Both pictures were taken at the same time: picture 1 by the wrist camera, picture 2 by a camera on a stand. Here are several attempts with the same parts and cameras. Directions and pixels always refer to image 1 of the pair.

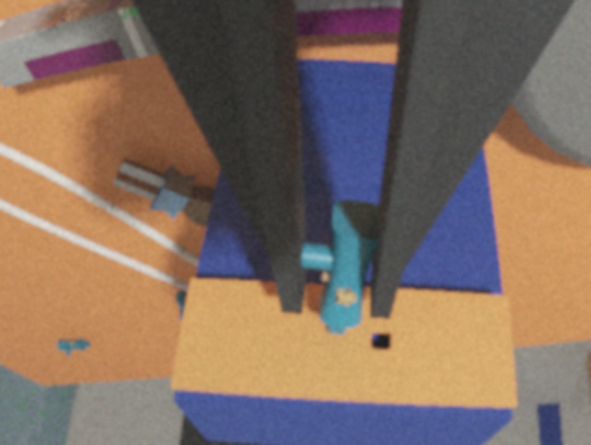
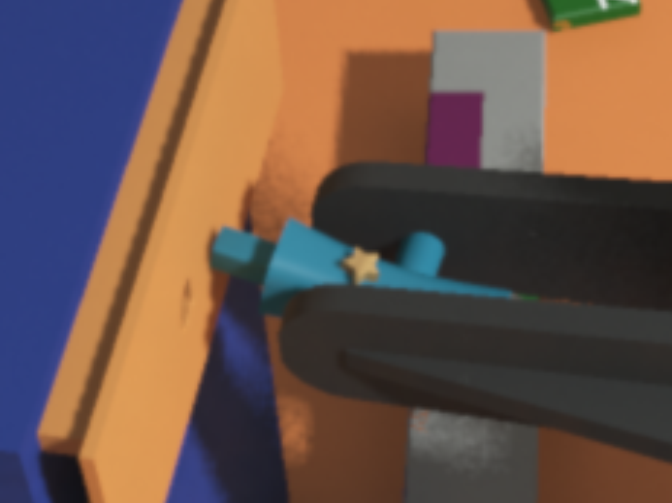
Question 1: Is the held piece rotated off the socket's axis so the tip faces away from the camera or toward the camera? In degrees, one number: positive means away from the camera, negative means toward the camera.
-13
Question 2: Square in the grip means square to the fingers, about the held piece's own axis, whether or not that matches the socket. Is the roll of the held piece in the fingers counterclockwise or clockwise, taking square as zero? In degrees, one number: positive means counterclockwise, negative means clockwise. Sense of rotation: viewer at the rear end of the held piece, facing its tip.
1
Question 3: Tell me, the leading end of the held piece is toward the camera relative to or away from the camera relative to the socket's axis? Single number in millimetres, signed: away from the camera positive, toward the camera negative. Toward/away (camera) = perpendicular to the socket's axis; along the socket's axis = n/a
1.4

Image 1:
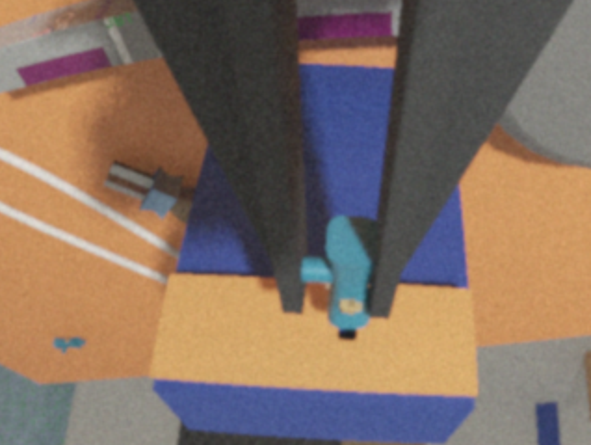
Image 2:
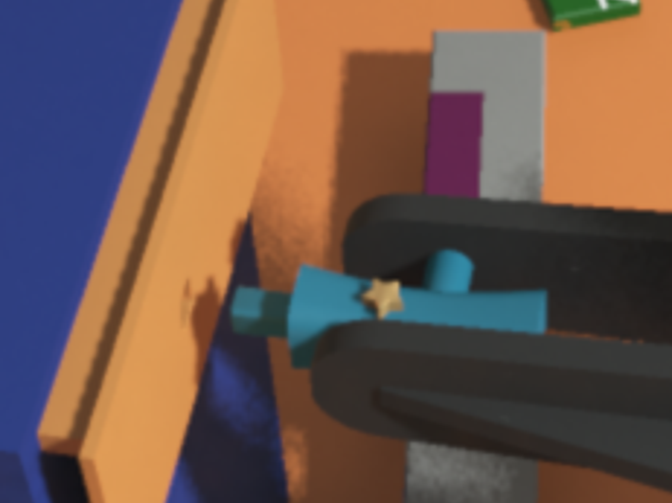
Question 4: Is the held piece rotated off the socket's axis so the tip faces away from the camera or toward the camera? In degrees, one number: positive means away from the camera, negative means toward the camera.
0
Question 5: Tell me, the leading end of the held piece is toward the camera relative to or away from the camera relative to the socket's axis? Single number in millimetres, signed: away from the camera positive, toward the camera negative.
0.0
